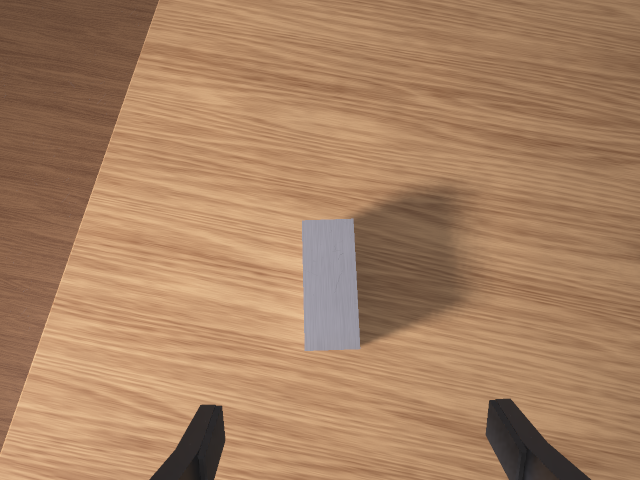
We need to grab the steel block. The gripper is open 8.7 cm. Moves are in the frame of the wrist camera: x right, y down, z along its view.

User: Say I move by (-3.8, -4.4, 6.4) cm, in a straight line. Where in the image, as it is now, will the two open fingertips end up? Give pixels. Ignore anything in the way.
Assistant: (175, 273) and (354, 269)

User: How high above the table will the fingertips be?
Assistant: 7.3 cm

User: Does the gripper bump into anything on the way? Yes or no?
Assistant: No

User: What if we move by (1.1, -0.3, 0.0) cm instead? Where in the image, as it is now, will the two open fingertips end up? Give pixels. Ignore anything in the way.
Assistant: (256, 413) and (518, 407)

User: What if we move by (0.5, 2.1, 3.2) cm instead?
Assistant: (253, 439) and (467, 435)

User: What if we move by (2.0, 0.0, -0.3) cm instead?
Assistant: (283, 425) and (551, 420)
